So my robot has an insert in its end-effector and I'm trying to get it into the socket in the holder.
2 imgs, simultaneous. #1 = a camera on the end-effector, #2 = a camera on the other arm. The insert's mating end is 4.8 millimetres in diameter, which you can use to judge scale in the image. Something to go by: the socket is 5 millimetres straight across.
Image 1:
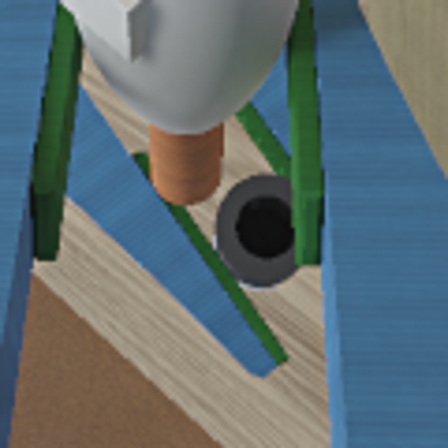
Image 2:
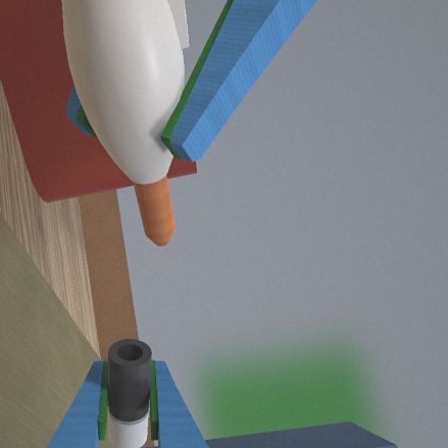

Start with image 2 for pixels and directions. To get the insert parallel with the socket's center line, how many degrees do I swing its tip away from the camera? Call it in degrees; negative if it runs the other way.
-17

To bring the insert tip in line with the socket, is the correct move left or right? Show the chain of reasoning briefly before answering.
Tip at (162, 241), socket at (130, 352)
Gap along the axis ≈ 26.1 mm
Pushed straight in, it lands at (154, 367)
Its miss has a component of 25.0 px right
Scale that way ≈ 5.33 px/mm
Offset = 25.0 / 5.33 = 4.7 mm
Answer: left

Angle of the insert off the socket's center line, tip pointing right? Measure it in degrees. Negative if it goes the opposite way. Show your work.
Tip at (162, 241)
30 mm back along its center line: (124, 51)
If it were straight, that would be at (175, 26)
The difference has a component of 49.3 px left
At about 8.4 px/mm, that's 49.3 / 8.4 = 5.9 mm
Its tail end leans asin(5.9 / 30) = 11° that way, so its tip points right
Answer: 11

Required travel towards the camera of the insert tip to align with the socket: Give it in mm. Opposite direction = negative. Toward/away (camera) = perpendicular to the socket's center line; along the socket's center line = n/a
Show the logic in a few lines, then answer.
Tip at (162, 241), socket at (130, 352)
Gap along the axis ≈ 26.1 mm
Pushed straight in, it lands at (154, 367)
Its miss has a component of 14.4 px towards the camera
Scale that way ≈ 3.47 px/mm
Offset = 14.4 / 3.47 = 4.1 mm
Answer: -4.1
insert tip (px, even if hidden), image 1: (186, 188)
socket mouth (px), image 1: (266, 226)
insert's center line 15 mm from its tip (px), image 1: (185, 81)
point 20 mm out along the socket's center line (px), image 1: (276, 207)
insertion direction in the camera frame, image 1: [0.00, 0.32, 0.95]
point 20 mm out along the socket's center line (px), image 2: (132, 260)
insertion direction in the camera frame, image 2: [-0.03, 0.84, 0.54]
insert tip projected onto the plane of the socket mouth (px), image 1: (189, 216)
